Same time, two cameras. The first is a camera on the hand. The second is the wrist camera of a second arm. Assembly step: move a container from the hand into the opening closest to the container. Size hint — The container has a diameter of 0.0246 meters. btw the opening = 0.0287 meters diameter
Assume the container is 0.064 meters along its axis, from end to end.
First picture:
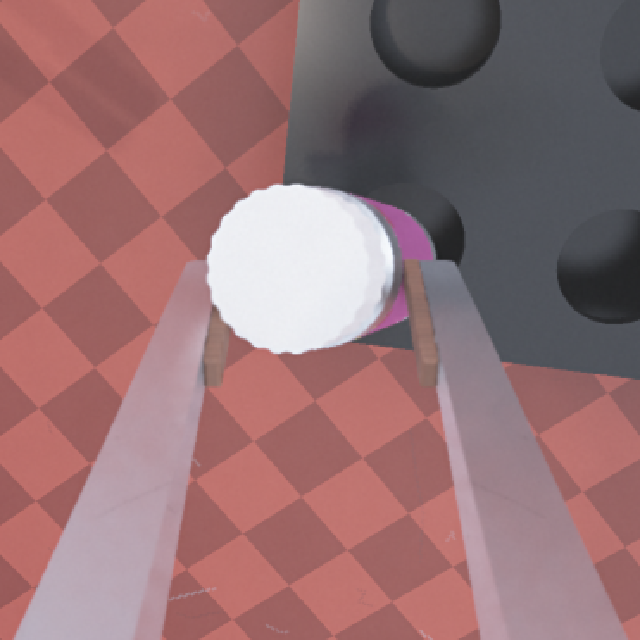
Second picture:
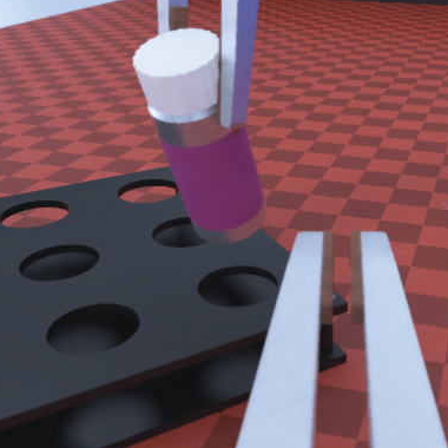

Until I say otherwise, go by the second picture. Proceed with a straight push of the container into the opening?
No. Swing the container's rear end 10° right and 19° away from the camera, pivoting on its leading end. Shift the container 7 mm away from the camera. Then slide it straight in.

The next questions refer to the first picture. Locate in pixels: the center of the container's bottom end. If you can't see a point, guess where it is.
(378, 265)

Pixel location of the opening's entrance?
(404, 241)

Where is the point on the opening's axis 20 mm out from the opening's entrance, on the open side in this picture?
(405, 269)

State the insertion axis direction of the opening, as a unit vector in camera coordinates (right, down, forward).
[0.08, -0.31, 0.95]

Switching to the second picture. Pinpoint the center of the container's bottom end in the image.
(231, 220)

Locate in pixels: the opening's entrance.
(238, 285)

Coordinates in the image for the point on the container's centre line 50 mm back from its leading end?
(190, 94)

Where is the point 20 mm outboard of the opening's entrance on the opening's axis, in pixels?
(235, 235)

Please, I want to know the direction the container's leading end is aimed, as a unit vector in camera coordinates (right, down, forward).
[0.11, 0.69, 0.71]

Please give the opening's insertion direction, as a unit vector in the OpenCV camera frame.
[-0.02, 0.90, 0.44]

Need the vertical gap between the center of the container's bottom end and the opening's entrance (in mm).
29 mm

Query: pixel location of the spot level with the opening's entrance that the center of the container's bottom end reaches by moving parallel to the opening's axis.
(236, 295)

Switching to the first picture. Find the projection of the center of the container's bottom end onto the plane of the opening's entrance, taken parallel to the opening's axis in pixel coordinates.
(380, 224)
